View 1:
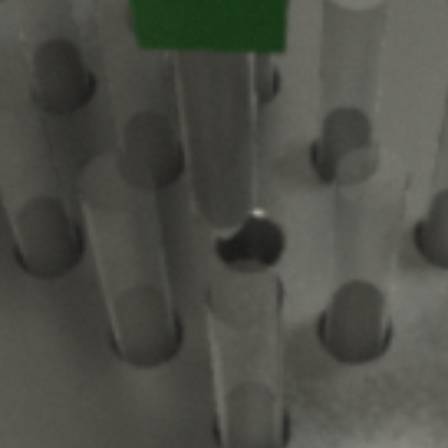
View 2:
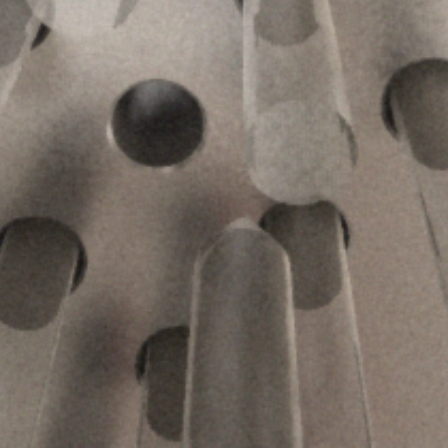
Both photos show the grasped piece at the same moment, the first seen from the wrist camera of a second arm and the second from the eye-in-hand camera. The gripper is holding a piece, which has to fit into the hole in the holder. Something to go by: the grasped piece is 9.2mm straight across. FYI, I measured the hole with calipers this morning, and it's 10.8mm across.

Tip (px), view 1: (226, 231)
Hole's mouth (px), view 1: (249, 241)
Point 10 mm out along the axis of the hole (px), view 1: (248, 207)
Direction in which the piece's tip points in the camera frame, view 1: [0.05, 0.48, 0.87]
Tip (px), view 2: (242, 227)
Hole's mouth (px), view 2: (157, 126)
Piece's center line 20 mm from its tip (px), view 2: (242, 345)
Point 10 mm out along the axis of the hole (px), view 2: (151, 166)
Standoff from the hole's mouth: 19.2 mm
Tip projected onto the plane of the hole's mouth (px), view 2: (242, 144)
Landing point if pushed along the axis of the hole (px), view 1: (230, 295)
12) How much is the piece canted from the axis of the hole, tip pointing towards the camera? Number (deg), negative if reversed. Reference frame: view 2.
0
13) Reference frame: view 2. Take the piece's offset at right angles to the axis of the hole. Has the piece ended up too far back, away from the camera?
Yes
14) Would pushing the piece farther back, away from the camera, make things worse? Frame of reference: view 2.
Yes
